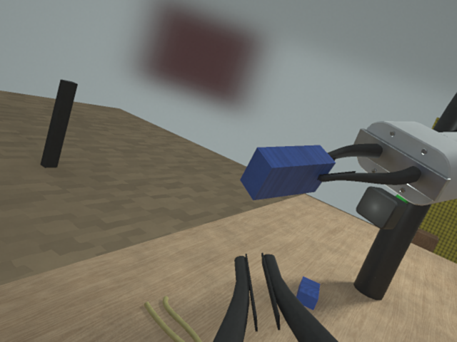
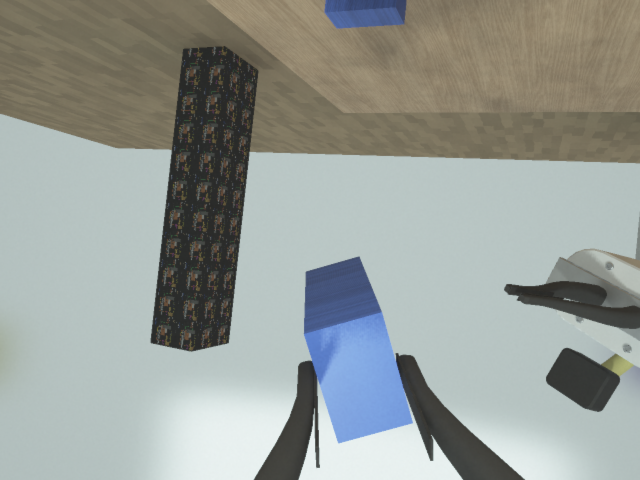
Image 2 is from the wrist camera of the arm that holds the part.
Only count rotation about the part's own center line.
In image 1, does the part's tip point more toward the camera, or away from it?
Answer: Toward
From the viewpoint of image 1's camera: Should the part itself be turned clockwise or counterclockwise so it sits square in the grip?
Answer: Counterclockwise
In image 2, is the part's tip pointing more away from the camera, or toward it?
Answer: Away
